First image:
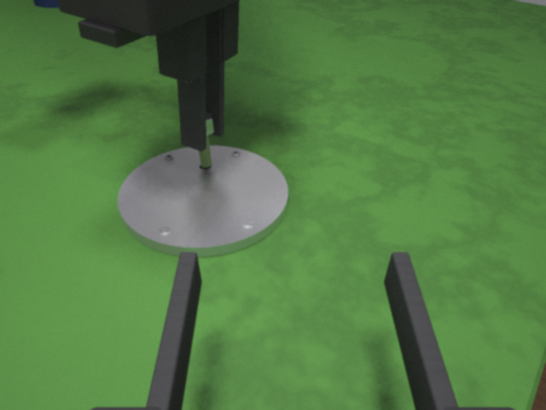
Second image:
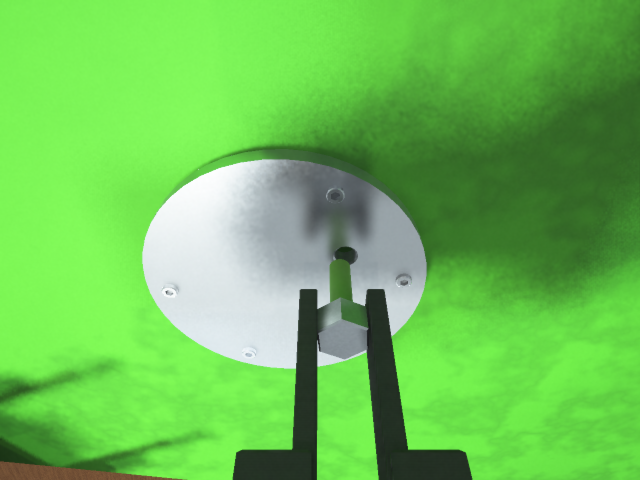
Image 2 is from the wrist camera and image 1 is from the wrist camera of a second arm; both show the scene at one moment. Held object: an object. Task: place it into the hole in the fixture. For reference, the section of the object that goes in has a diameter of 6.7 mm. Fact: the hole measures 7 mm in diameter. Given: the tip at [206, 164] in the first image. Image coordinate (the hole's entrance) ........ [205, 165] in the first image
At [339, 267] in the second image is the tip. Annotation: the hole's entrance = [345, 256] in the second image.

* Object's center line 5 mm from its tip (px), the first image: [205, 157]
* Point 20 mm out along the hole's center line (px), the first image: [202, 137]
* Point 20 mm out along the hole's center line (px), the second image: [348, 301]
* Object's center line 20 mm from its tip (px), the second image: [341, 311]
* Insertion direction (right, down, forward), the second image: [0.00, -0.62, 0.79]
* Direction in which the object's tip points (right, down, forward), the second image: [0.01, -0.57, 0.82]
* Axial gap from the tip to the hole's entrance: 2.8 mm
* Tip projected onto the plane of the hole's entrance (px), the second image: [339, 261]
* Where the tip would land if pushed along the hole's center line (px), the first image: [206, 168]
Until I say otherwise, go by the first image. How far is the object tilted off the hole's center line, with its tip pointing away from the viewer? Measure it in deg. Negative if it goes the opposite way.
-2
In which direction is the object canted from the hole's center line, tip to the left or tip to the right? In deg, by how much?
3 degrees right
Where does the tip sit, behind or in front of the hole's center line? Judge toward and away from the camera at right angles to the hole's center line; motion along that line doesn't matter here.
In front
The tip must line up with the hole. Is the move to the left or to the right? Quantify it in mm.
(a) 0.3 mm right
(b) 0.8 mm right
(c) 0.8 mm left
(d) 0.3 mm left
c
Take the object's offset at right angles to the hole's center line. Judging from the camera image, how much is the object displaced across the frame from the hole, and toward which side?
0.8 mm toward the right
